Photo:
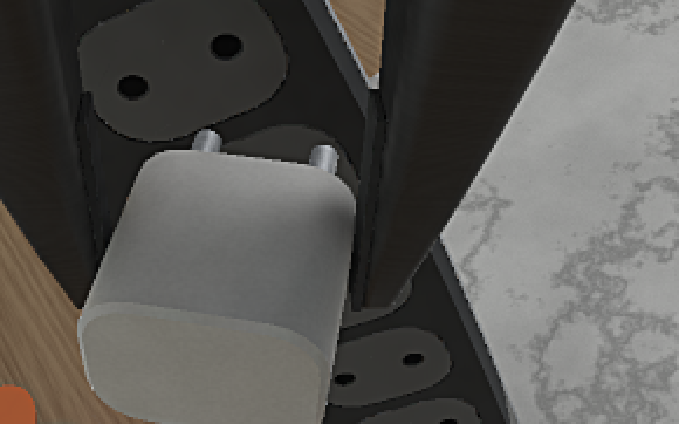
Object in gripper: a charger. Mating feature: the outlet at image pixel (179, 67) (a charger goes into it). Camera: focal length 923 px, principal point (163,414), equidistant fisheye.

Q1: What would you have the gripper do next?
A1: Swing the charger's back end 13° to the right and 3° further from the camera, pivoting on its leading end. Twist it 26° anticlockwise, as seen from its back end. Shift the charger 14.2 mm to the left. Then push it straight in.
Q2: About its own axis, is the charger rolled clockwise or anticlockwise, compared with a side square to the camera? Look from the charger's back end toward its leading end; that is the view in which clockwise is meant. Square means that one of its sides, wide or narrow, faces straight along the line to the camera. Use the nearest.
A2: Anticlockwise
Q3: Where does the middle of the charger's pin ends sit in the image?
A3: (266,145)
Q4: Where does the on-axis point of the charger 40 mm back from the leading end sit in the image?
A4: (214,330)
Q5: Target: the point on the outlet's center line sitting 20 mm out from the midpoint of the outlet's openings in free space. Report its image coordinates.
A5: (178,139)
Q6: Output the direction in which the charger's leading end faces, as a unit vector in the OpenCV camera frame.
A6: [0.25, -0.81, 0.54]
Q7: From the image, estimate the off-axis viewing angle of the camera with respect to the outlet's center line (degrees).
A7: 36°
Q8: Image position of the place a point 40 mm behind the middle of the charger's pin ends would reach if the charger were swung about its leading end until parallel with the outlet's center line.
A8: (283,343)
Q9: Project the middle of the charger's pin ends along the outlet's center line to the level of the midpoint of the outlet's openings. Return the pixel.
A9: (258,66)
